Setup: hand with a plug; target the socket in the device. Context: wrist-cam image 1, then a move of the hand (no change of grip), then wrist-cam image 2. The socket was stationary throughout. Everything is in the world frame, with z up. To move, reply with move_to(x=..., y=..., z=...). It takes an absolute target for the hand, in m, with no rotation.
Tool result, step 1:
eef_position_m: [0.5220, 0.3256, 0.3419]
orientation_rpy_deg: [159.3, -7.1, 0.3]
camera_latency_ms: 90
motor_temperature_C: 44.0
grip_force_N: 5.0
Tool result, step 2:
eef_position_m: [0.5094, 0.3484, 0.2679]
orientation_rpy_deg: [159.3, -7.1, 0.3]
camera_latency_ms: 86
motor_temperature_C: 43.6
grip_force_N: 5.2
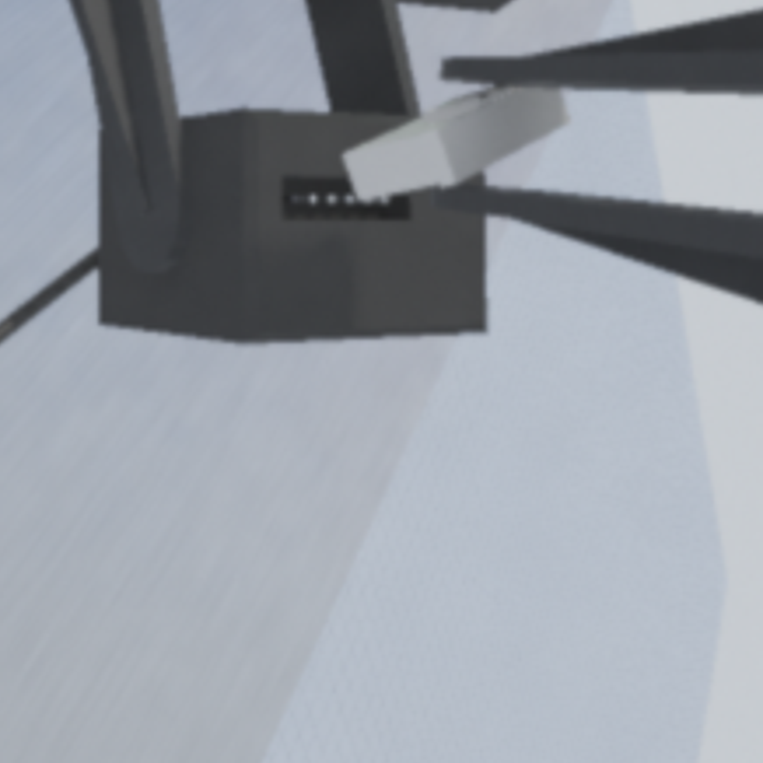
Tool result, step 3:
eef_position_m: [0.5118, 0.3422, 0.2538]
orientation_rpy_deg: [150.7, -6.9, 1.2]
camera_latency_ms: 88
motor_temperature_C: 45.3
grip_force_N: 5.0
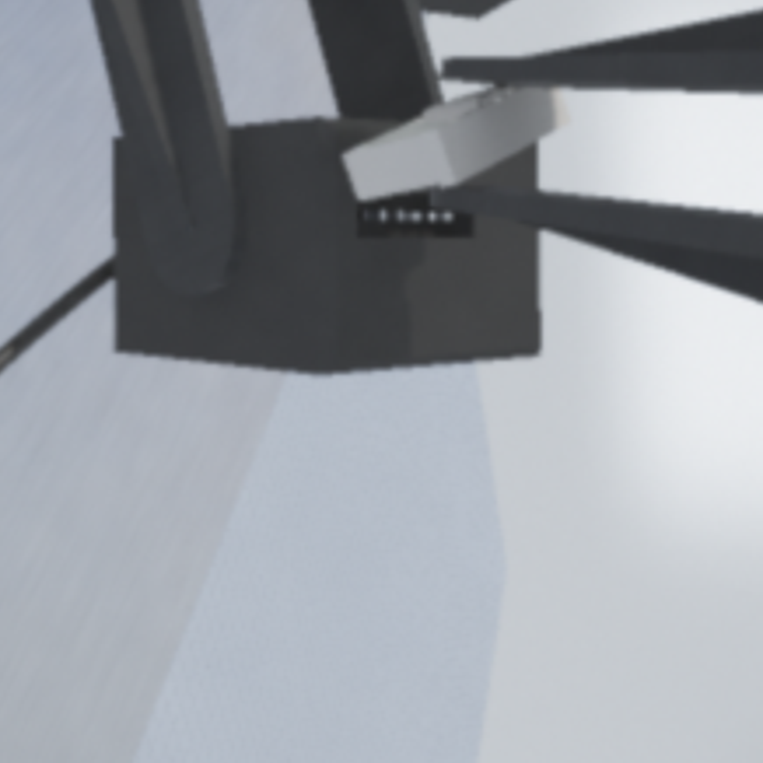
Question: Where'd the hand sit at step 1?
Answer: [0.5220, 0.3256, 0.3419]

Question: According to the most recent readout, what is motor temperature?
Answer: 45.3 C
